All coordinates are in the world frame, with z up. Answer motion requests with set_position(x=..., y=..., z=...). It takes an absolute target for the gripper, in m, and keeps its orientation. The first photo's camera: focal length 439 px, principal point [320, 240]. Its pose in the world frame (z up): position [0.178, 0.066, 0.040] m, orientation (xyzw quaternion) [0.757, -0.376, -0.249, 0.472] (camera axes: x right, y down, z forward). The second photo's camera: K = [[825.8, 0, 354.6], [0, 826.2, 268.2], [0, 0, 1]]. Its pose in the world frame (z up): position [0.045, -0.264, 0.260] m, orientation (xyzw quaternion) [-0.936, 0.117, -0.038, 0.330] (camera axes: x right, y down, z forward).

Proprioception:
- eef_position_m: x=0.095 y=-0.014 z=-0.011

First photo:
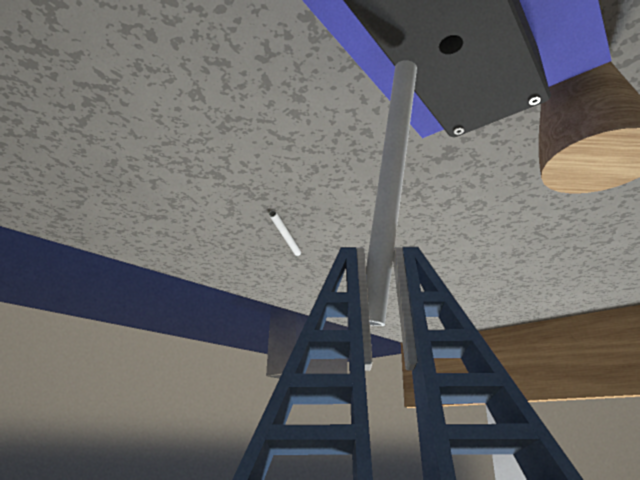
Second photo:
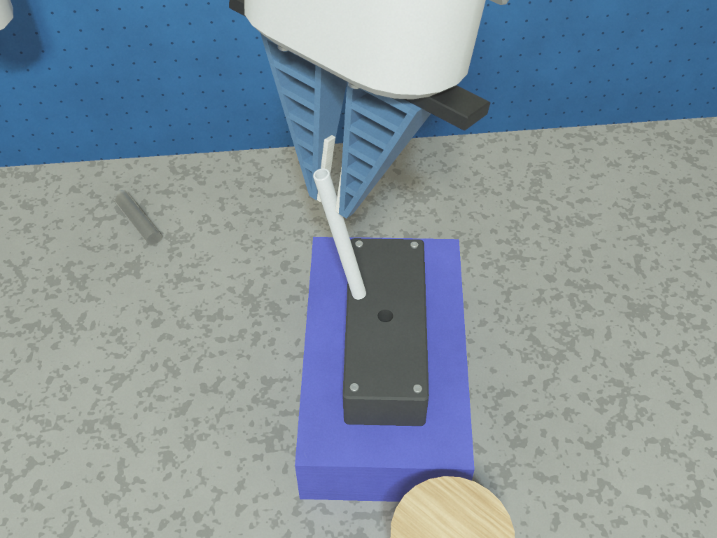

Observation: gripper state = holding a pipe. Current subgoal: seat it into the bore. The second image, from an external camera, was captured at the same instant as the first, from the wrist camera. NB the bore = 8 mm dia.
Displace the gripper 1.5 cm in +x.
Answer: set_position(x=0.110, y=-0.014, z=-0.011)

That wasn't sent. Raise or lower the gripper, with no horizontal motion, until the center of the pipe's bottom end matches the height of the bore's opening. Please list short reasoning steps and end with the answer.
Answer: Now at x=0.095 y=-0.014 z=-0.011
Move by x=0.000 y=0.000 z=-0.008
x: 0.095 + 0.000 = 0.095
y: -0.014 + 0.000 = -0.014
z: -0.011 - 0.008 = -0.019
Final answer: set_position(x=0.095, y=-0.014, z=-0.019)
